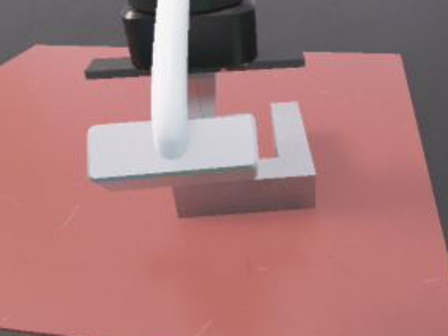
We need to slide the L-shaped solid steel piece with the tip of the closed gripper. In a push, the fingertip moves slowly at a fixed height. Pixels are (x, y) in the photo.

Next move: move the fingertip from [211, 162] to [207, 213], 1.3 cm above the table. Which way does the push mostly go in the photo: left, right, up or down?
down

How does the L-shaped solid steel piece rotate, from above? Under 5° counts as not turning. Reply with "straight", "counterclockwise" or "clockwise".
counterclockwise
